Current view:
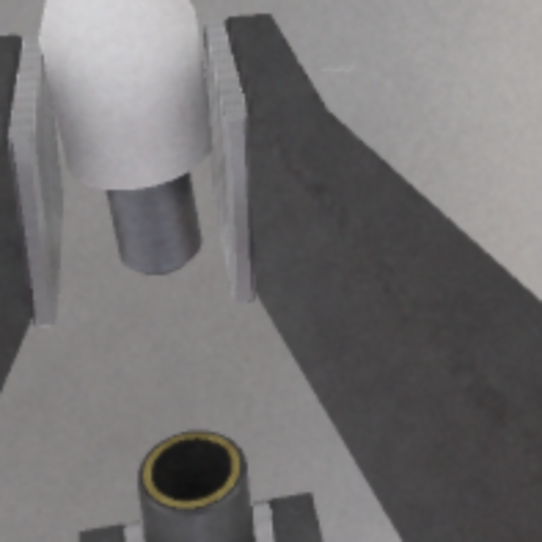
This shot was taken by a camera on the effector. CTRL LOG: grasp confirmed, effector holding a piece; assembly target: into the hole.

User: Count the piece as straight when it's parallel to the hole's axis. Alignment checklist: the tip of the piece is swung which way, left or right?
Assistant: right
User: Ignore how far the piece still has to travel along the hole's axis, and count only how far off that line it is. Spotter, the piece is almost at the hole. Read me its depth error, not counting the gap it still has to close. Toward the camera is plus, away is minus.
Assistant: -2.1 mm
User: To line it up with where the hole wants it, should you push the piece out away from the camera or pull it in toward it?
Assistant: Pull in
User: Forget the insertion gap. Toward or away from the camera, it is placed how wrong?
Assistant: Too far away from the camera
